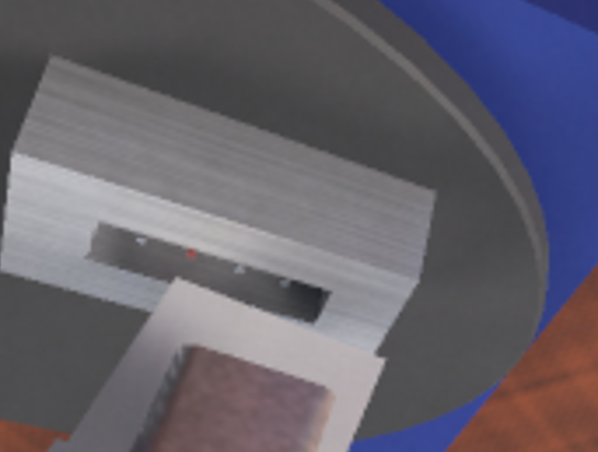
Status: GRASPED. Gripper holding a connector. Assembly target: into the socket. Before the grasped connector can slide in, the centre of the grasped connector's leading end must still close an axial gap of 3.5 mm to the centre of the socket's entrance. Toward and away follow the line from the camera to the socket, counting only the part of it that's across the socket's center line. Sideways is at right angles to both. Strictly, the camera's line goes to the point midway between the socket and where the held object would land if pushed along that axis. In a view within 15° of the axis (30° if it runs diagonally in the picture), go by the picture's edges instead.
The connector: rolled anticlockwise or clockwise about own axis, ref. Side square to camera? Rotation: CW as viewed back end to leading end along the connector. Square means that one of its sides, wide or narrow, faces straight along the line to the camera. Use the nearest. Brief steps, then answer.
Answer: Across its leading end, its midline runs from (170, 299) to (377, 378)
Square to the camera, that would run from (172, 293) to (374, 383)
So it's rolled about 5° anticlockwise
Final answer: Anticlockwise
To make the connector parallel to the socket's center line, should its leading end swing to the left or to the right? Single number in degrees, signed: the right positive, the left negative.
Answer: -9
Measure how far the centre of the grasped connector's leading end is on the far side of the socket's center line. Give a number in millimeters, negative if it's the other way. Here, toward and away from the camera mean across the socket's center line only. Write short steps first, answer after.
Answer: Leading end at (277, 340), socket at (211, 275)
Gap along the axis ≈ 3.5 mm
Pushed straight in, it lands at (284, 311)
Its miss has a component of 16.3 px further from the camera
Scale that way ≈ 5.16 px/mm
Offset = 16.3 / 5.16 = 3.2 mm
Final answer: 3.2
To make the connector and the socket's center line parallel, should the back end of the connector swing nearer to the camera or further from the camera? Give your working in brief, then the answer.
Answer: If it were straight, the connector would be seen about 61° from end-on
It's seen about 45° from end-on
Its back end leans 61 - 45 = 16° nearer to the camera, so its leading end points further from the camera
Final answer: Further
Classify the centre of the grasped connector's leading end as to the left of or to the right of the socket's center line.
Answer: Right
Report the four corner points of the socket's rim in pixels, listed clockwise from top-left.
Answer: (94, 219), (332, 291), (314, 324), (85, 259)
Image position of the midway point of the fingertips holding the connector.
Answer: (237, 433)
